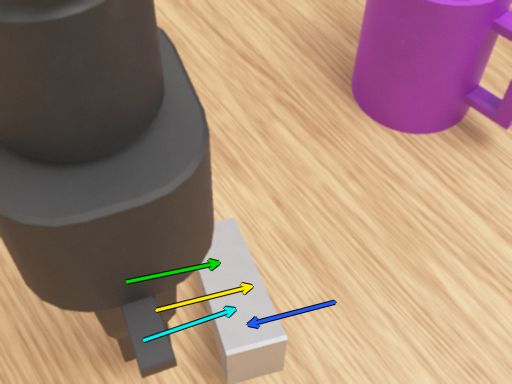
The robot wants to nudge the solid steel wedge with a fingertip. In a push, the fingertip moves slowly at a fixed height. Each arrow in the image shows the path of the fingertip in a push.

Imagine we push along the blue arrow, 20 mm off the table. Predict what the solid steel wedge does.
It slides, and turns clockwise by about 25° (seen from above).
